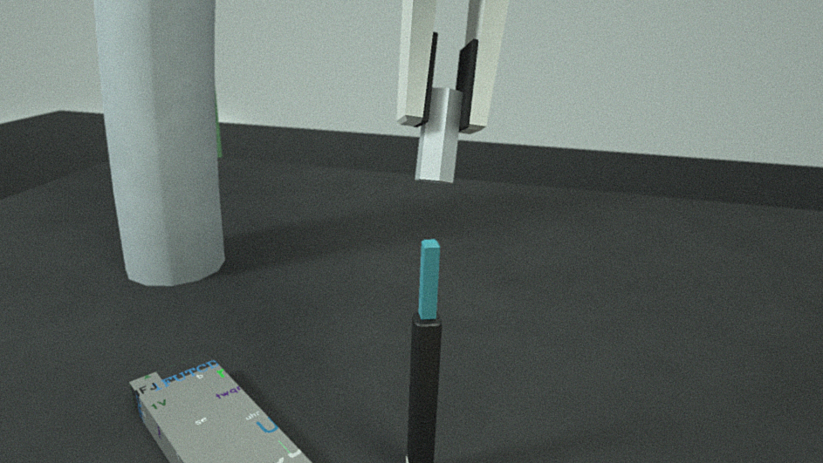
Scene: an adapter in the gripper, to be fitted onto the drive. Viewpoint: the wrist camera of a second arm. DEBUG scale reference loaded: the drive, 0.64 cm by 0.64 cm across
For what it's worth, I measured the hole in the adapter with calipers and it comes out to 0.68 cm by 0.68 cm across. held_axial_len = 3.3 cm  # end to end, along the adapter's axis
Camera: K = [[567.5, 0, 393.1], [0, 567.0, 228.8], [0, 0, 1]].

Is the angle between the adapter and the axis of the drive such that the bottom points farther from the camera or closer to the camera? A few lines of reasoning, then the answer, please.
If it were straight, the adapter would be seen about 73° from end-on
It's seen about 93° from end-on
Its rear end leans 93 - 73 = 20° farther from the camera, so its bottom points closer to the camera
Answer: closer
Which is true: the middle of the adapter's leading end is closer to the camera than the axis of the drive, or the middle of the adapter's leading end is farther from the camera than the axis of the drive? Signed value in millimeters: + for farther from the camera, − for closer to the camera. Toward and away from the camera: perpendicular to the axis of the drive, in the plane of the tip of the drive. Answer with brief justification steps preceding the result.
Bottom at (433, 181), drive at (430, 241)
Gap along the axis ≈ 25.9 mm
Pushed straight on, it lands at (430, 246)
Its miss has a component of 4.7 px closer to the camera
Scale that way ≈ 1.02 px/mm
Offset = 4.7 / 1.02 = 4.6 mm
Answer: -4.6
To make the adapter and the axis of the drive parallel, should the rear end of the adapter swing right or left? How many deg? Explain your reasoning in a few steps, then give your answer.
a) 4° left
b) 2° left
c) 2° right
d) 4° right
Bottom at (433, 181)
30 mm back along its center line: (442, 100)
If it were straight, that would be at (437, 99)
The difference has a component of 5.2 px right
At about 2.8 px/mm, that's 5.2 / 2.8 = 1.9 mm
Its rear end leans asin(1.9 / 30) = 4° that way, so its bottom points left
Answer: a
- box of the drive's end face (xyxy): [423, 238, 438, 244]
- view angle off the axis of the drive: 67°
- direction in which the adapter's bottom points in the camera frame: [-0.11, 0.99, 0.04]
